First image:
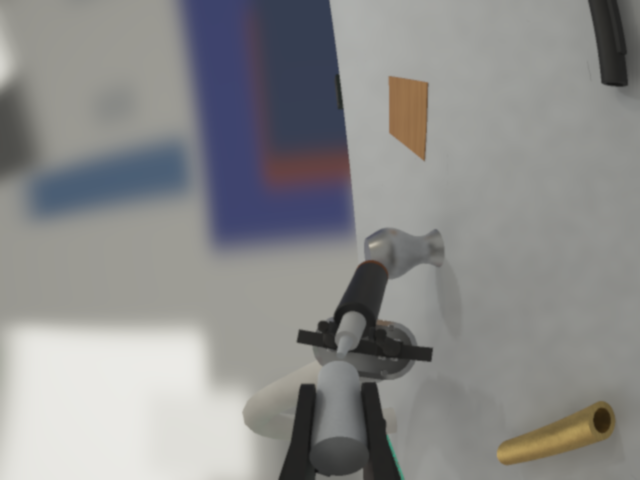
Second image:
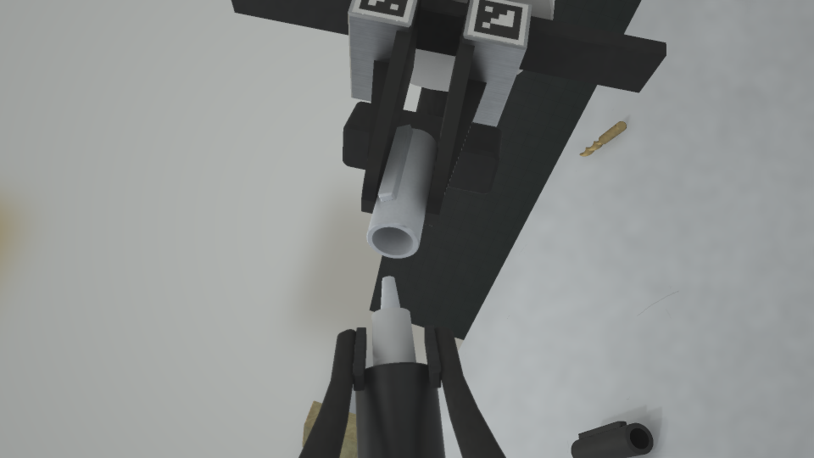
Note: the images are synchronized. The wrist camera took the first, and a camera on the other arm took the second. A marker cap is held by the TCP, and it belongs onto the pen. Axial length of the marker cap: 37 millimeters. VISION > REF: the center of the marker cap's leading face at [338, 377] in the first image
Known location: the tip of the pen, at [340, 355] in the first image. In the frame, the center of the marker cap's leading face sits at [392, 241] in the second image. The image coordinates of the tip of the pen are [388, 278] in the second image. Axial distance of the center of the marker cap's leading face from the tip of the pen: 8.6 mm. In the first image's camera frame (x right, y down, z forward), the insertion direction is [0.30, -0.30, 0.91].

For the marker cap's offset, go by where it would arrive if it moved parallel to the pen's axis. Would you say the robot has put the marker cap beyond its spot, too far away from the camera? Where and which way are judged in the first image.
Yes
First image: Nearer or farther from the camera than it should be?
farther
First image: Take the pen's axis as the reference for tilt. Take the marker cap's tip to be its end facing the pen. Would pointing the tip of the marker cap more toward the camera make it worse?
No
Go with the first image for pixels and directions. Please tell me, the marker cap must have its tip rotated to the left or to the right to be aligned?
To the right.
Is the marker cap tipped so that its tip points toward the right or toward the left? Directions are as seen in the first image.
Its tip points toward the left.
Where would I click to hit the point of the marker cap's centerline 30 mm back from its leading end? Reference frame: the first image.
[339, 437]
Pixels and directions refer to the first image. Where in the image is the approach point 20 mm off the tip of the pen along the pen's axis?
[323, 395]
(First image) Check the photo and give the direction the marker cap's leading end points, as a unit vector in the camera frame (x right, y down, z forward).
[0.05, -0.08, 1.00]
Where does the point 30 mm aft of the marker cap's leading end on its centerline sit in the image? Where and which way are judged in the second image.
[411, 162]
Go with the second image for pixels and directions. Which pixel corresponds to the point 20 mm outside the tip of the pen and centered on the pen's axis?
[383, 207]
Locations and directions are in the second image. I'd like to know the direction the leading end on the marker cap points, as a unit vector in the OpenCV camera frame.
[-0.16, 0.72, -0.67]
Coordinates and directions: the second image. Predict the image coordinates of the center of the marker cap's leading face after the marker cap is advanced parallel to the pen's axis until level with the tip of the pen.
[395, 274]
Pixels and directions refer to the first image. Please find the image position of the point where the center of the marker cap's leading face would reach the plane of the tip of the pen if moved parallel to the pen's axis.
[344, 361]
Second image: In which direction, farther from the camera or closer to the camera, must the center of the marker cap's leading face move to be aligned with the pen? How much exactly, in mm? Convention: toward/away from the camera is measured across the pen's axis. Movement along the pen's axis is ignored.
farther, 2 mm
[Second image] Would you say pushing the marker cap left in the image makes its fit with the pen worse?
No
